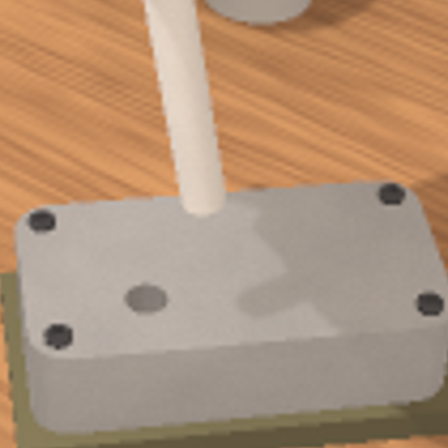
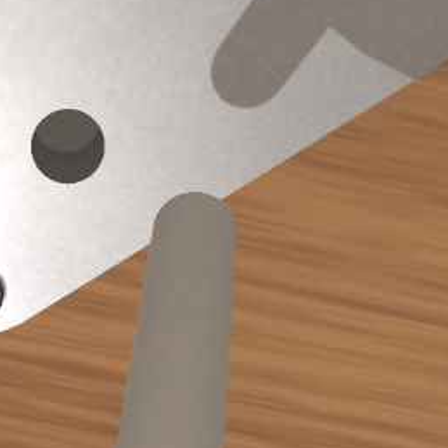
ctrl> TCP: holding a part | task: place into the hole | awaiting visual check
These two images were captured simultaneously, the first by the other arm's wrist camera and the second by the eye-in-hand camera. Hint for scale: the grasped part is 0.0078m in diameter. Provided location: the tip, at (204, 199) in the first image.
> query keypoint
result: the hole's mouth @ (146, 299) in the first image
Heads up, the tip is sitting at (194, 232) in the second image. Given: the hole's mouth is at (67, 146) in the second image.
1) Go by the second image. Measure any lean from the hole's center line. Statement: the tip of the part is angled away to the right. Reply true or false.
true

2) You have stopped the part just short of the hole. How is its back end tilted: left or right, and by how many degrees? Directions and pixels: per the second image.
Left, 6.9°

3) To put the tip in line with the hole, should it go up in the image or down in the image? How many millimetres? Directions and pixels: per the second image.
up, 1.4 mm

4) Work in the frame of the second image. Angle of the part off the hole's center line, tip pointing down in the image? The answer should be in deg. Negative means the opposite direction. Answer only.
-6.9

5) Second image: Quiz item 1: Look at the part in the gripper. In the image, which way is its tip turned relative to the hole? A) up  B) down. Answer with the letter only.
A
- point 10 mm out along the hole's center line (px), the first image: (146, 259)
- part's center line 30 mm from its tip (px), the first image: (180, 66)
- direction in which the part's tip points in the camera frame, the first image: [0.11, 0.68, 0.73]
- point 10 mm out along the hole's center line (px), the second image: (69, 167)
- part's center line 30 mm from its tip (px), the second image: (177, 378)
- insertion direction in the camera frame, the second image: [0.00, -0.46, 0.89]
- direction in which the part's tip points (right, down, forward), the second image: [0.12, -0.56, 0.82]
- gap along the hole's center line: 29.6 mm
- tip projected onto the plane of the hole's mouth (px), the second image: (172, 159)
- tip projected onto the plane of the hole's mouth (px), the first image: (199, 322)
